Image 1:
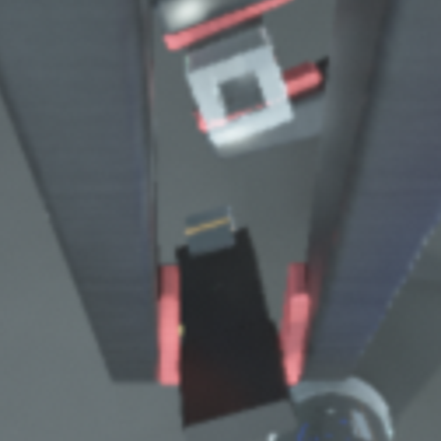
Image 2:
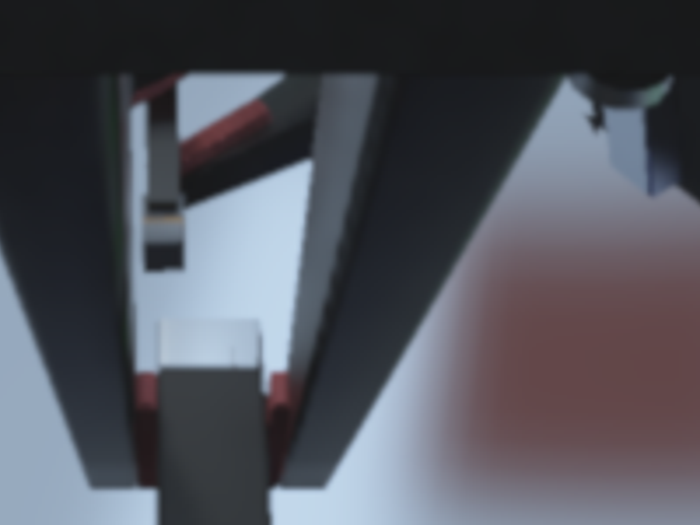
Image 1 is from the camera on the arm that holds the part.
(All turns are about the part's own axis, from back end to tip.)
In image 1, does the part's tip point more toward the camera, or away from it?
Away
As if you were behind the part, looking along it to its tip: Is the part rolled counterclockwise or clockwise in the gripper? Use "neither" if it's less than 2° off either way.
Counterclockwise
